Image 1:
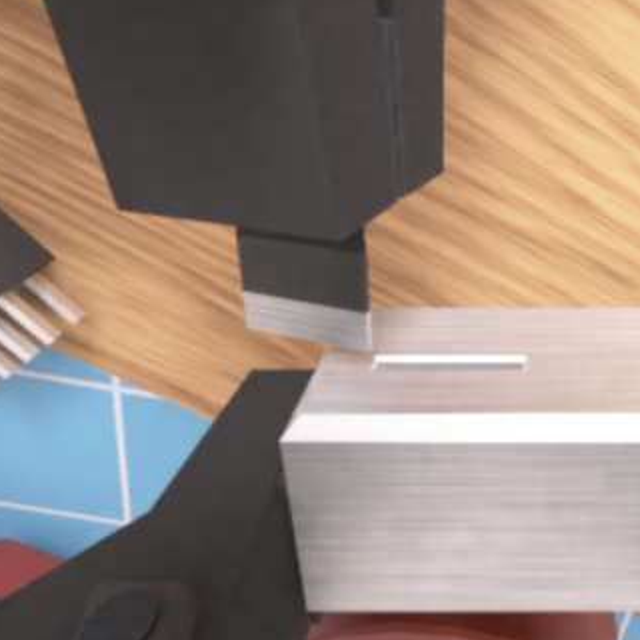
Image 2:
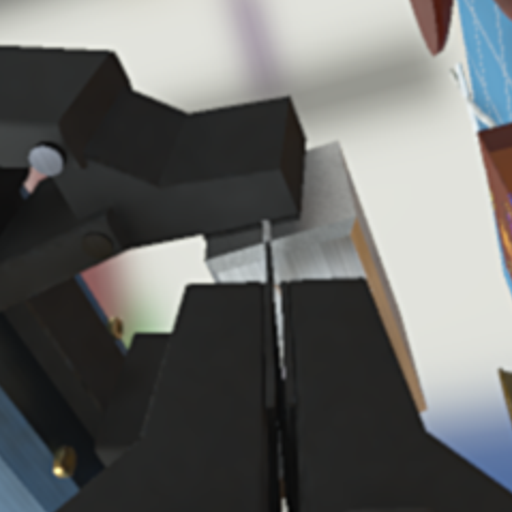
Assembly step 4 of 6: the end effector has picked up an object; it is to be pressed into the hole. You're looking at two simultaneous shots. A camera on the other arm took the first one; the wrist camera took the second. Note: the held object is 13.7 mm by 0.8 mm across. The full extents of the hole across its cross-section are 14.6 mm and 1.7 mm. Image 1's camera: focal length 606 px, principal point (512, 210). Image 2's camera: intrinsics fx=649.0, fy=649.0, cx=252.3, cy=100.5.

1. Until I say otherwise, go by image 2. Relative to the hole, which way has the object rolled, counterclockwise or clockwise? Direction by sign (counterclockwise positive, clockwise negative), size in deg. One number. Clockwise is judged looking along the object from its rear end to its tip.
-18
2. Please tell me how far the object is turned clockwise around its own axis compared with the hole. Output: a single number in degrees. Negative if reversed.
18
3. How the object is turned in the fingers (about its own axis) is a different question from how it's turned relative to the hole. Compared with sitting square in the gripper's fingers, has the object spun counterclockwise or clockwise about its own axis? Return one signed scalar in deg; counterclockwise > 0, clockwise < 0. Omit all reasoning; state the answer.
0
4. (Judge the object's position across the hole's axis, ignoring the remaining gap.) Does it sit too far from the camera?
No.
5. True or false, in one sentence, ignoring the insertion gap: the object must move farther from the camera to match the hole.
True, it must move farther from the camera.
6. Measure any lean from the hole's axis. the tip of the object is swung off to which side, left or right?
left
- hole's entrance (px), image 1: (449, 363)
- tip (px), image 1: (308, 337)
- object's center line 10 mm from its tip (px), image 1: (299, 241)
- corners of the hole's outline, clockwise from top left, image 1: (377, 358), (523, 358), (523, 367), (374, 367)
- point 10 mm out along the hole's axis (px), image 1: (445, 271)
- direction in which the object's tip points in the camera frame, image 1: [-0.02, 0.95, 0.31]
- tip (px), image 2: (268, 263)
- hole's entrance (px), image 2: (300, 321)
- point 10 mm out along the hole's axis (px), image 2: (305, 379)
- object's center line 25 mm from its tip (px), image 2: (283, 439)
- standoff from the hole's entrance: 2.9 mm
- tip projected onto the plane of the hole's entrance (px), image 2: (267, 249)
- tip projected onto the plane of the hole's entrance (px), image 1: (311, 362)
